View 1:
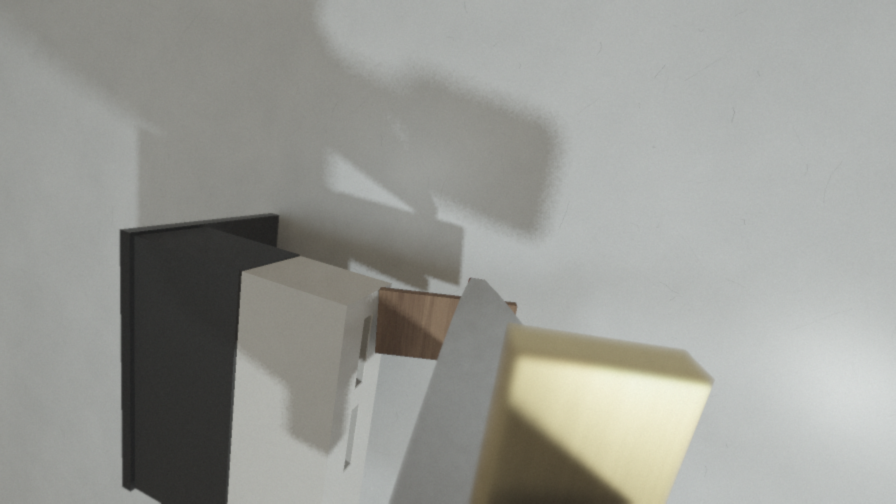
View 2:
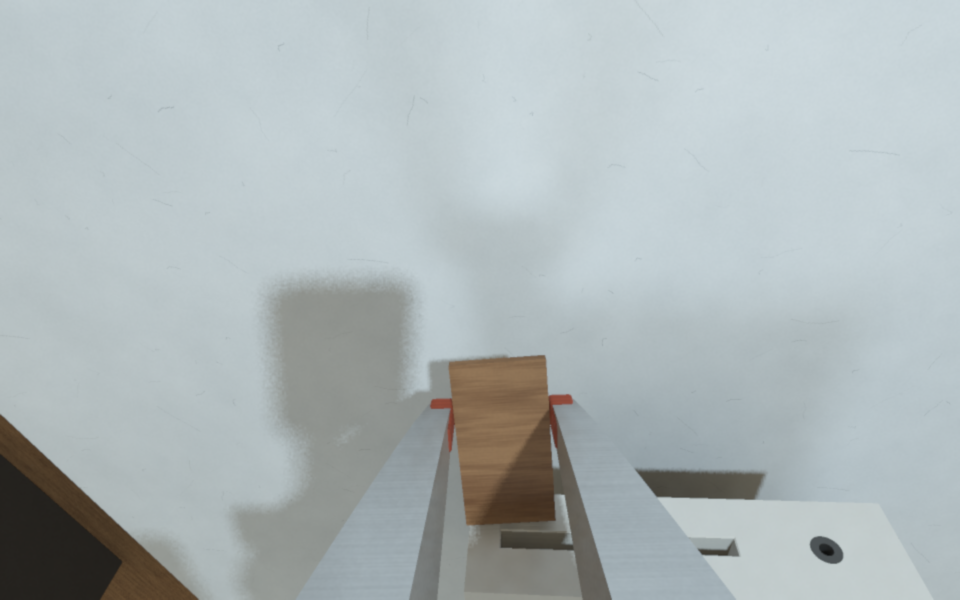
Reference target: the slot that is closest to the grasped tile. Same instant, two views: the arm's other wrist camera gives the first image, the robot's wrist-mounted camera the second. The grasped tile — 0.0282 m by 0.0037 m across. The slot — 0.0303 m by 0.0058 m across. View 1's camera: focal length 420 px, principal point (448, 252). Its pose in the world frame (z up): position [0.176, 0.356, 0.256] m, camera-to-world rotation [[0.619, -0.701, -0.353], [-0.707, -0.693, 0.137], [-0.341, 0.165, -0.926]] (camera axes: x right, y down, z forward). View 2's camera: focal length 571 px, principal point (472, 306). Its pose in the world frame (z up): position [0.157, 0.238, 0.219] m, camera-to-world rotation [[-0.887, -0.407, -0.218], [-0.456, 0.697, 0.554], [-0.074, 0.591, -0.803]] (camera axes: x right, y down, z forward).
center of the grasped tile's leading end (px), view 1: (377, 320)
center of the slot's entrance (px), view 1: (363, 351)
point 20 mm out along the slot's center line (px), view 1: (408, 367)
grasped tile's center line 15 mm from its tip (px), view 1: (414, 324)
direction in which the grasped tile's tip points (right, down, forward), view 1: [-0.99, -0.12, 0.00]
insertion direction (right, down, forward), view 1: [-0.92, -0.24, 0.30]
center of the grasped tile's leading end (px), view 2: (510, 519)
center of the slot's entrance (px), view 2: (549, 540)
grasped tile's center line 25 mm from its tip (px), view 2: (504, 450)
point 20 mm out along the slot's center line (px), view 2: (551, 500)
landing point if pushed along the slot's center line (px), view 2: (510, 522)
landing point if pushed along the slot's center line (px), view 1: (375, 319)

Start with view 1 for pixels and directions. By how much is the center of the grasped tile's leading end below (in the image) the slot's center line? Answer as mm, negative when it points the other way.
-13

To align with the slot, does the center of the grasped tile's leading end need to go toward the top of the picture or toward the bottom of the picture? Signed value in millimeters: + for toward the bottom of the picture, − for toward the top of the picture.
+13

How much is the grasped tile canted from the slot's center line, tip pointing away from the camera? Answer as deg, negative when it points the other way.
-15

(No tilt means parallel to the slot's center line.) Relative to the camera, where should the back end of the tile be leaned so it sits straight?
Toward the camera

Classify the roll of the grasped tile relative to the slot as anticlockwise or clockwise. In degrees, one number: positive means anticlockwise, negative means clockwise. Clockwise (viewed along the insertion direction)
+4

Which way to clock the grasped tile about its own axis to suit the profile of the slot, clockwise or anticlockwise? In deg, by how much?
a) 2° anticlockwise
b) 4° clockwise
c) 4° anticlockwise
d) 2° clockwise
b

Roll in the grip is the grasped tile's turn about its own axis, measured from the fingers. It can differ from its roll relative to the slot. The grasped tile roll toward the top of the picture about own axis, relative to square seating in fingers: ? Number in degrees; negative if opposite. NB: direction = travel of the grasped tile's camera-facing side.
0

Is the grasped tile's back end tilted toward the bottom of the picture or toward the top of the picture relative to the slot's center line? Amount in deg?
12° up

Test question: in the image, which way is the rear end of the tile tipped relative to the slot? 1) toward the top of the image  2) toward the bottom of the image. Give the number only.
1

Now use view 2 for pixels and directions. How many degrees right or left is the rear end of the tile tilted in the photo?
4° left.
